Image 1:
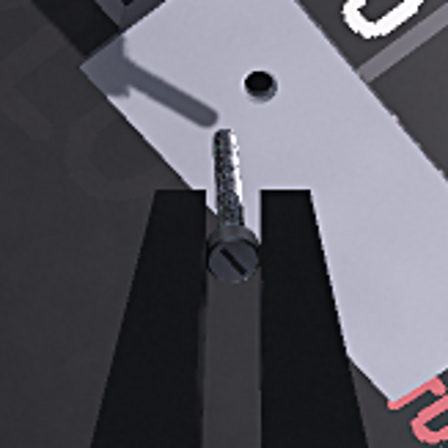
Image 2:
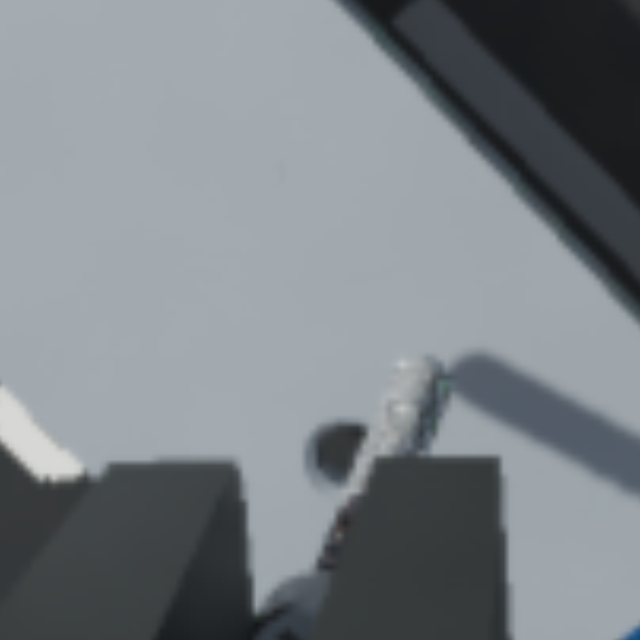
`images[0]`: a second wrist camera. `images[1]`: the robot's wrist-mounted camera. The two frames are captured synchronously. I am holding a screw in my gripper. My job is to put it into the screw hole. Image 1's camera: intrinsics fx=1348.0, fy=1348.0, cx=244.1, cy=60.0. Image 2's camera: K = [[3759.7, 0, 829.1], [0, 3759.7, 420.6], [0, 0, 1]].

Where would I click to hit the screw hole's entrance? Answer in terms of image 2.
(351, 461)
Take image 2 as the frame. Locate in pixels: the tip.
(422, 380)
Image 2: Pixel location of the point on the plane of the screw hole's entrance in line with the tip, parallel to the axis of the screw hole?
(429, 353)
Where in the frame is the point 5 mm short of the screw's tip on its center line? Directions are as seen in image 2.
(405, 426)
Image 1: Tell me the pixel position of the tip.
(224, 138)
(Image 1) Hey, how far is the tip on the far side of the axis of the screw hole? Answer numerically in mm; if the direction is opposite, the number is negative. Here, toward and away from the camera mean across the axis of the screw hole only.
6
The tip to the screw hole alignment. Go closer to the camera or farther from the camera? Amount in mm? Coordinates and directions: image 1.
closer, 6 mm
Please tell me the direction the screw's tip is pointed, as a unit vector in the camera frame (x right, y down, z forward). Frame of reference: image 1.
[-0.05, -0.41, 0.91]
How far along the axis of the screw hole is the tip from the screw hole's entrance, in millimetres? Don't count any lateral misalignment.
3 mm
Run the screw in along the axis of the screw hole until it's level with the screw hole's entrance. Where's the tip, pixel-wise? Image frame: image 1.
(224, 127)
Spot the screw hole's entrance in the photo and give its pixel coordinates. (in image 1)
(258, 86)
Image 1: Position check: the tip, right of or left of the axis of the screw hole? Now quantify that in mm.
left, 4 mm
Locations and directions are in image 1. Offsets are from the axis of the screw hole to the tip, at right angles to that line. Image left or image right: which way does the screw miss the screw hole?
Image left
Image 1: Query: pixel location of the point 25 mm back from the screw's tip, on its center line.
(232, 247)
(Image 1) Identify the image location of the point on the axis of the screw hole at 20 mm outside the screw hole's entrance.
(260, 163)
